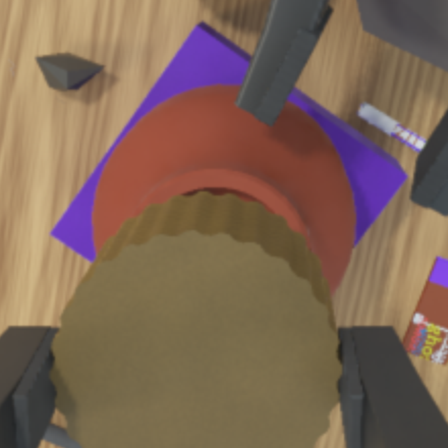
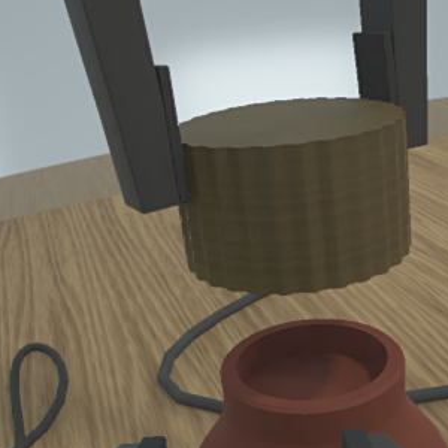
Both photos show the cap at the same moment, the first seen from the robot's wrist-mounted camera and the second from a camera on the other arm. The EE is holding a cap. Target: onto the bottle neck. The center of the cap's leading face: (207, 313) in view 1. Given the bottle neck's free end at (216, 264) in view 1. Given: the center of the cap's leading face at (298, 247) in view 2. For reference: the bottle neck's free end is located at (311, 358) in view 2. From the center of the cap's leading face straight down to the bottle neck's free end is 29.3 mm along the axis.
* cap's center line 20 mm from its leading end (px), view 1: (200, 348)
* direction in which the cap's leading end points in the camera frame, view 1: [0.00, -0.16, 0.99]
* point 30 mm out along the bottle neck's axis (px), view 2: (302, 247)
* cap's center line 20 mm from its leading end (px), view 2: (290, 166)
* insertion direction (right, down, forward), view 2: [0.12, 0.89, 0.45]
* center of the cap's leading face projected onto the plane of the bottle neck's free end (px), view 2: (308, 355)
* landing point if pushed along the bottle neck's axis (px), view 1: (215, 271)

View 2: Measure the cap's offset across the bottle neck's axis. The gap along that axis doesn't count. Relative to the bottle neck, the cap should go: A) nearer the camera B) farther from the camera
A

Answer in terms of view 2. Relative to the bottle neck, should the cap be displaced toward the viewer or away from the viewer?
Toward the viewer
